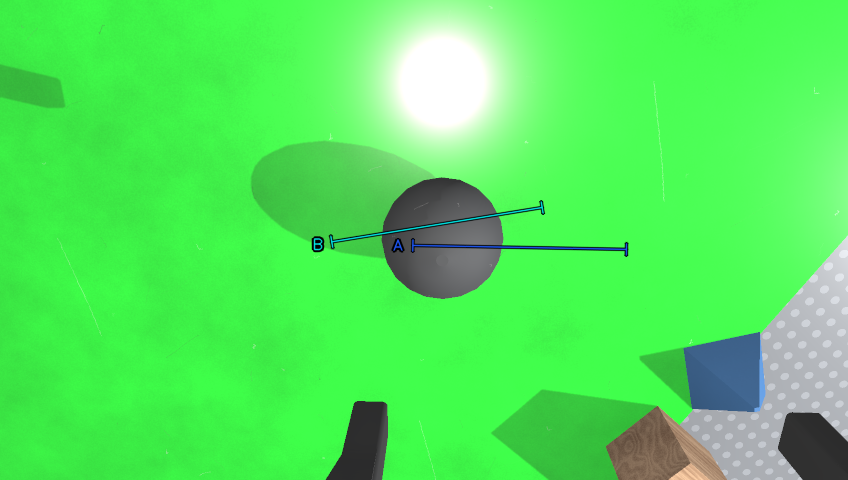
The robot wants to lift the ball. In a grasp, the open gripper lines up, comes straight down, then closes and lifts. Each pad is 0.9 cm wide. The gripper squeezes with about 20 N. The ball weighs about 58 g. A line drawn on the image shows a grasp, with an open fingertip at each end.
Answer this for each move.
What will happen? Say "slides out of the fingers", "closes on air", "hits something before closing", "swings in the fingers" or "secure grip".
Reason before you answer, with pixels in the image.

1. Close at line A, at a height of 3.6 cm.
Open fingertips: (412, 245) and (626, 249)
Way in: a finger hits the ball at (409, 257).
Answer: hits something before closing
